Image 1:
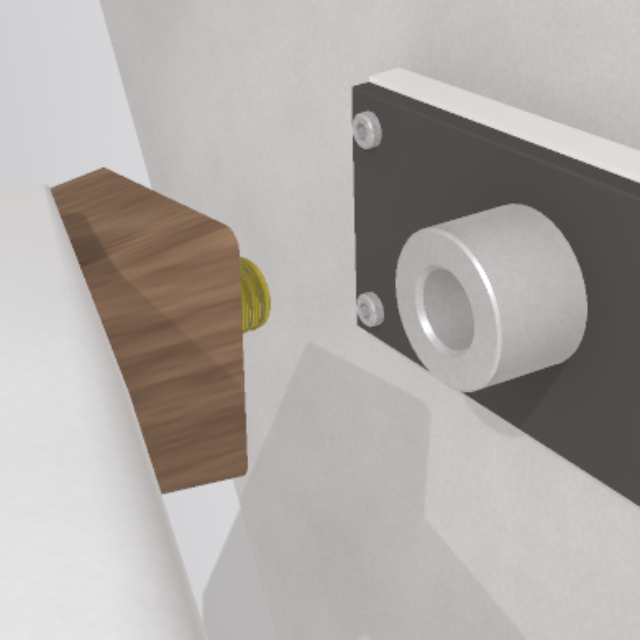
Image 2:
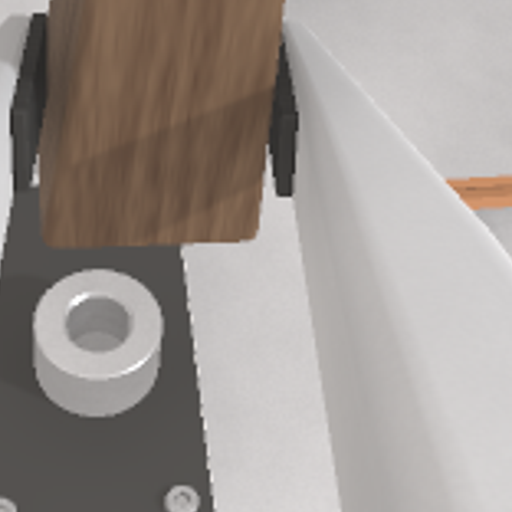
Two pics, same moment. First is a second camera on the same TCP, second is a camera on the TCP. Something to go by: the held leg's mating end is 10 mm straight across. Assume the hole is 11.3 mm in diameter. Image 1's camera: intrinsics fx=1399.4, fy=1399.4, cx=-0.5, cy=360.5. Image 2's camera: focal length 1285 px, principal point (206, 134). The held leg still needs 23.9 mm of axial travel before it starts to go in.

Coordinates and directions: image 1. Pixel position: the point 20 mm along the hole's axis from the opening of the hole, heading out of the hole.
(312, 351)

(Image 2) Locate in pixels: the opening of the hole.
(98, 321)

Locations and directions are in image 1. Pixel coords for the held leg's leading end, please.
(250, 292)

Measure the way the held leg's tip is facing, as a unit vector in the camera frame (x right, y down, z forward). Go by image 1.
[0.90, -0.28, 0.35]

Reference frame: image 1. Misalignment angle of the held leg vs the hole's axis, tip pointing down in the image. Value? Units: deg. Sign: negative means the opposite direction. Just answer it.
-1

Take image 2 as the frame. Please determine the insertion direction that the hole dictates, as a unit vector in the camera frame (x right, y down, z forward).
[-0.08, 0.65, 0.75]

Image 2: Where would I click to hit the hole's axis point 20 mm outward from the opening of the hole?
(100, 254)

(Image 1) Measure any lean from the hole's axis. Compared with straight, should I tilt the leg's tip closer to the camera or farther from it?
Closer to the camera.

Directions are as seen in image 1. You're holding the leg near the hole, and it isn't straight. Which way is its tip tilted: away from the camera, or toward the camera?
away

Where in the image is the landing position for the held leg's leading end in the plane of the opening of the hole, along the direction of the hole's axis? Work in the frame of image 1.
(405, 246)

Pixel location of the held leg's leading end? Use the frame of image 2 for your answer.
(136, 197)

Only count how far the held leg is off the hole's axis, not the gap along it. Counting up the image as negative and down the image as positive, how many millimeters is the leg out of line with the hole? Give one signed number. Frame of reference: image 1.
-9.8 mm

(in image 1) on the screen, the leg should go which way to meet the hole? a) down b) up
a

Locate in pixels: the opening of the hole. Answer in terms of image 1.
(443, 311)

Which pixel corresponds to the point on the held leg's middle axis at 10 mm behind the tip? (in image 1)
(186, 312)

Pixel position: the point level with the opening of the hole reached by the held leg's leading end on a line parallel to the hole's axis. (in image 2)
(131, 279)

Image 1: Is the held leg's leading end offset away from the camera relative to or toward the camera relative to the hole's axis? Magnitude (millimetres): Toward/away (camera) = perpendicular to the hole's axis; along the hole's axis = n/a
4.3 mm away

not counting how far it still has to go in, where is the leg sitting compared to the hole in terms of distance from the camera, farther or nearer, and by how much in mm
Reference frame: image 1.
farther, 4.3 mm

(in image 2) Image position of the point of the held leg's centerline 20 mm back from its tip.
(147, 127)
